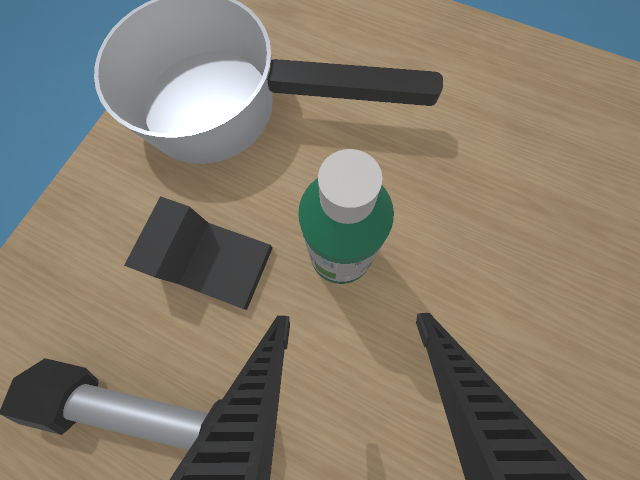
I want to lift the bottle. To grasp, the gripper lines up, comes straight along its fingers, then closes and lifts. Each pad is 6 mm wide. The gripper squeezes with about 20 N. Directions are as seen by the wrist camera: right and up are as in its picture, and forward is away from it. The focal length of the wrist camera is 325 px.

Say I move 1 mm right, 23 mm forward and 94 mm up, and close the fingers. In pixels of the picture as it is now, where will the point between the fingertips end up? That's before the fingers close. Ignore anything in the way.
(350, 135)

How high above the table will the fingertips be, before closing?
120 mm

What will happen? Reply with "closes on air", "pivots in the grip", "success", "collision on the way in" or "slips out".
success

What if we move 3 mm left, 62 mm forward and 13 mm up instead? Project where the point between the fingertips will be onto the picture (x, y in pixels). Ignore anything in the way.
(339, 276)

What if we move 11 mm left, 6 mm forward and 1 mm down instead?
(329, 318)
